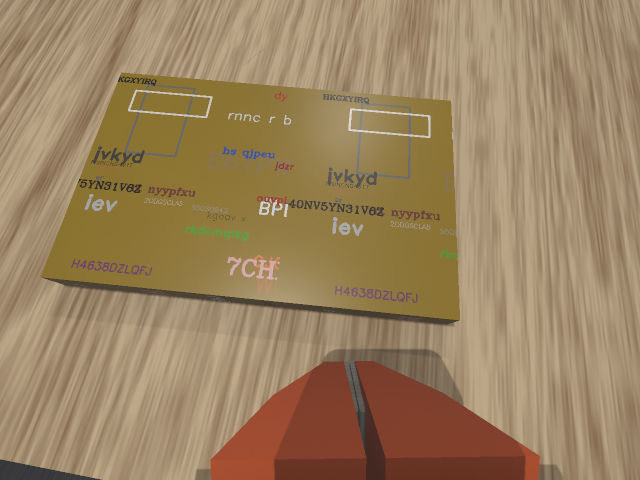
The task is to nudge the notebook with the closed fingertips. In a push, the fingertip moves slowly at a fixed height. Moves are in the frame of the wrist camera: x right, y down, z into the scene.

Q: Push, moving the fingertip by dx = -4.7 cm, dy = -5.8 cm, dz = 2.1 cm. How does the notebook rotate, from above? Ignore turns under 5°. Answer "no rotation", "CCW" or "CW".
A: CW

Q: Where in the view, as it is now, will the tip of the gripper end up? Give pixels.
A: (218, 209)

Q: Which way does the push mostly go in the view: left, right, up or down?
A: up

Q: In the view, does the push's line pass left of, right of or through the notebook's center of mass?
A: Left of it

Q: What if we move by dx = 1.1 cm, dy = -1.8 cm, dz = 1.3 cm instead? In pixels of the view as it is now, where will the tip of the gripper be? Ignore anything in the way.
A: (375, 319)

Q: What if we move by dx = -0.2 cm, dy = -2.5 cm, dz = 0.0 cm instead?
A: (343, 307)
